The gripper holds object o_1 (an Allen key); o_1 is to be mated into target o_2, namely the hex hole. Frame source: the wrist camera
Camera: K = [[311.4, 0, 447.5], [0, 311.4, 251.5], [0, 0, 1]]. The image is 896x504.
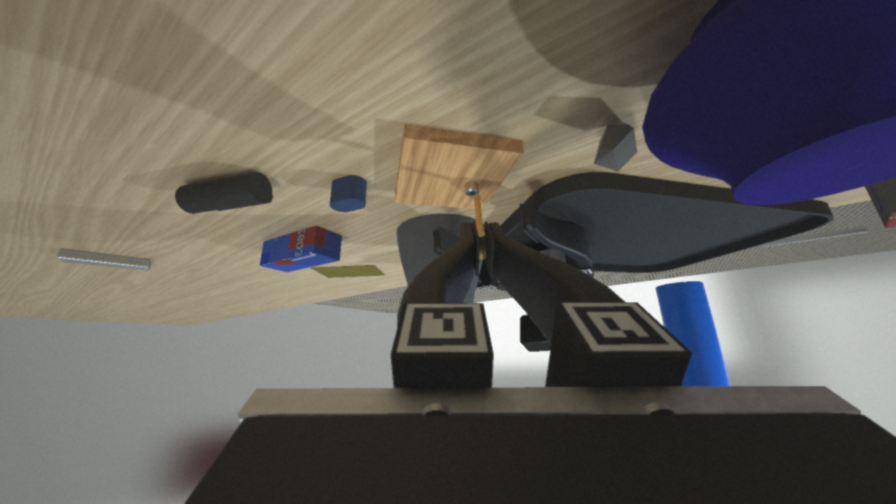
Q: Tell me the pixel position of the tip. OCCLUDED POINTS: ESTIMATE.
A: (476, 196)

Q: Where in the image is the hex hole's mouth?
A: (472, 193)

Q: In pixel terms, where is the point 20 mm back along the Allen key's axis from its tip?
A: (479, 222)

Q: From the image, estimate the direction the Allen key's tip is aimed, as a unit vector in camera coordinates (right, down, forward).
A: [0.00, -0.78, 0.63]

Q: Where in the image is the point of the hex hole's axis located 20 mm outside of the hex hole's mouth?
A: (473, 225)

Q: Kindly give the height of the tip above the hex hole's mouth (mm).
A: 3.1

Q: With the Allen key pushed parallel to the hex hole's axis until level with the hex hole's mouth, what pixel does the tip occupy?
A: (476, 191)

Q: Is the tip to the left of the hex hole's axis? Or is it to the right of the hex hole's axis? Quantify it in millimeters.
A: 2.6 mm right

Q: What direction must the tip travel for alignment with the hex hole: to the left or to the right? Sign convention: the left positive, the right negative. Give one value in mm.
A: 2.6

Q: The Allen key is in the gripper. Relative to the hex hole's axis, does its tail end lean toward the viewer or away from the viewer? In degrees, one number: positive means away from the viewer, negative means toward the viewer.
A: -21

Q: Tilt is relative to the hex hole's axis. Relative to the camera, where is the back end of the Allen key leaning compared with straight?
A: Toward the camera

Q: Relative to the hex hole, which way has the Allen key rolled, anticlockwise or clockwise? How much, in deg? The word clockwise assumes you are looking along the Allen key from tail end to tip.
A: Unclear from this view: probably between 30 degrees clockwise and 36 degrees anticlockwise. I'd look again from closer, or from another side.
